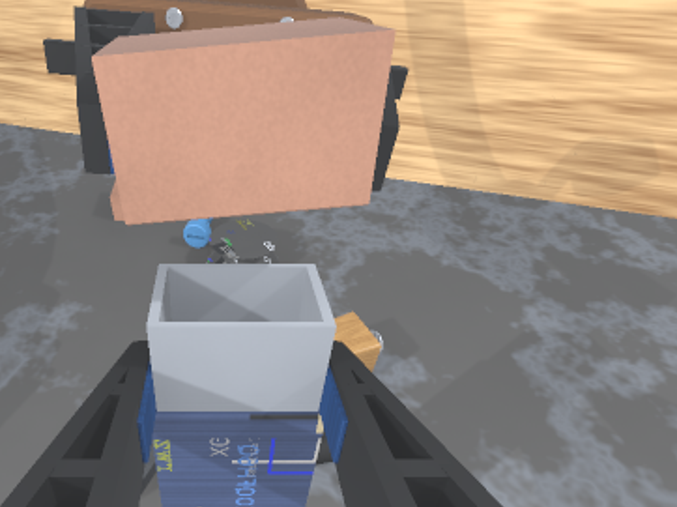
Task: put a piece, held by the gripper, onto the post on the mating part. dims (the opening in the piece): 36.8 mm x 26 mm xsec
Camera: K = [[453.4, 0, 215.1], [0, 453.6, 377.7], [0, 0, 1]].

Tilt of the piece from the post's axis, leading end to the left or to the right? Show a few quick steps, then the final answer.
Leading end at [239, 185]
20 mm back along its center line: [235, 58]
If it were straight, that would be at [243, 58]
The difference has a component of 8.4 px to the left
At about 6.18 px/mm, that's 8.4 / 6.18 = 1.4 mm
Its tail end leans asin(1.4 / 20) = 4° that way, so its leading end points to the right
Answer: right

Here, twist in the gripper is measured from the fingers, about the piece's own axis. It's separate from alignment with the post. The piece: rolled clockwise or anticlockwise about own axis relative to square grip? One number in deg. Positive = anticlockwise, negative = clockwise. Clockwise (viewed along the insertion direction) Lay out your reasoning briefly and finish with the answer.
Across its leading end, its midline runs from [133, 194] to [345, 176]
Square in the fingers, that would run from [134, 193] to [346, 178]
So it's rolled about 2° anticlockwise
Answer: 2

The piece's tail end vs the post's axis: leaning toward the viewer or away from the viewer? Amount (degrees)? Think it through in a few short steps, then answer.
If it were straight, the piece would be seen about 71° from end-on
It's seen about 72° from end-on
Its tail end leans 72 - 71 = 1° away from the viewer, so its leading end points toward the viewer
Answer: away, 1°

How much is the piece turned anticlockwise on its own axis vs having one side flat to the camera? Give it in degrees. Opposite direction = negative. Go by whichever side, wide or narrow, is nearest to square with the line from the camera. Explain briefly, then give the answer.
Across its leading end, its midline runs from [133, 194] to [345, 176]
Square to the camera, that would run from [134, 192] to [347, 179]
So it's rolled about 4° anticlockwise
Answer: 4

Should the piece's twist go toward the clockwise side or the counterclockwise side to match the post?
clockwise

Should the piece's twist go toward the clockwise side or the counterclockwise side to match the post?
clockwise

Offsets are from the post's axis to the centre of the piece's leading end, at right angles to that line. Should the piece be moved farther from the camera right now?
No
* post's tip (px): [238, 291]
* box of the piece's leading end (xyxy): [125, 154, 368, 226]
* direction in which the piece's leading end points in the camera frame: [0.07, 0.75, 0.66]
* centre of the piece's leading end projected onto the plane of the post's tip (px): [236, 273]
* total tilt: 4°
